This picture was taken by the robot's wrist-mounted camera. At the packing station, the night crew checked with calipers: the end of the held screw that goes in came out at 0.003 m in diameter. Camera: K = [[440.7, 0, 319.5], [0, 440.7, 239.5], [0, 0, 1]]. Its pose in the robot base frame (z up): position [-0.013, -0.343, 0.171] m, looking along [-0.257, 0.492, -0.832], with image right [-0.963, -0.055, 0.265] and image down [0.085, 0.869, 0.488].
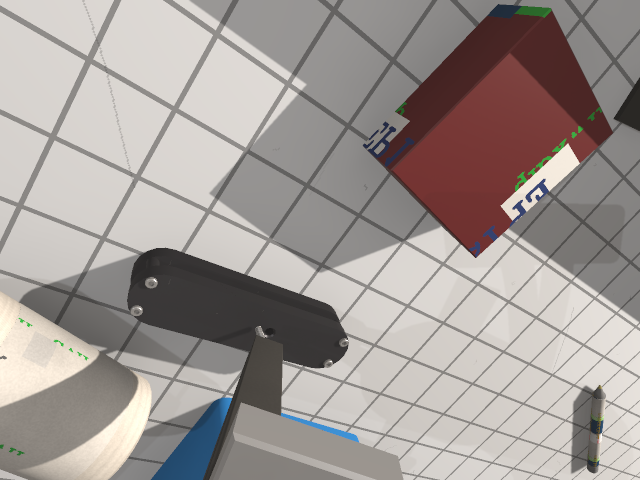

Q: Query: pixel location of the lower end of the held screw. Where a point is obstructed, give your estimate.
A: (258, 328)
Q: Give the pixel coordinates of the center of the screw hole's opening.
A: (269, 332)
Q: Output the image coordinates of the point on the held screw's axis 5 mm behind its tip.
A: (260, 335)
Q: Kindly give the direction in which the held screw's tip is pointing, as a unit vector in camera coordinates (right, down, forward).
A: [-0.32, -0.38, 0.87]
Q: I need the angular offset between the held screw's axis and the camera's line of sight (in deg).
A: 36°
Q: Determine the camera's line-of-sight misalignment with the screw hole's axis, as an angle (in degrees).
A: 42°
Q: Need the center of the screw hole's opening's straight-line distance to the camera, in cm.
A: 20.3 cm
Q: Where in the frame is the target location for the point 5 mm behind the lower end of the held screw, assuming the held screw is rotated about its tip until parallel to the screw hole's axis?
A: (260, 336)
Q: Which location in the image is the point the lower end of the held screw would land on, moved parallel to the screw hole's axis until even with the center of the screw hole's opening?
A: (257, 326)
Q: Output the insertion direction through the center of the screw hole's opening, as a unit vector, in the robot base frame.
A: [0.00, 0.00, -1.00]
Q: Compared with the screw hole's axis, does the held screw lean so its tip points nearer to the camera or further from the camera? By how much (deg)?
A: Further, 6°
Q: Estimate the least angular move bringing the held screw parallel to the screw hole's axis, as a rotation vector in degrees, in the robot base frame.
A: [-7, 3, 0]
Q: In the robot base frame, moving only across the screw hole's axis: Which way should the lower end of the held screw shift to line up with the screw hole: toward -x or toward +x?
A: -x
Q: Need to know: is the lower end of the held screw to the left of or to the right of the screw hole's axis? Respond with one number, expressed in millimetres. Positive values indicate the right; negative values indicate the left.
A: -4.4
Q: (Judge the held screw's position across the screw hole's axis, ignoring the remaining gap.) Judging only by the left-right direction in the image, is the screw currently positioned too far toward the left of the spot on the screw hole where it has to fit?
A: Yes
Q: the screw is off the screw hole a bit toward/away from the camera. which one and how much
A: toward, 5.6 mm
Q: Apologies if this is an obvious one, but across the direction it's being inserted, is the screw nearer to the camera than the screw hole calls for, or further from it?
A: nearer
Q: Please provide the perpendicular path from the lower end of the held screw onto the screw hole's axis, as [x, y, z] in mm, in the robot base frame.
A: [-5.2, 4.7, 0.0]
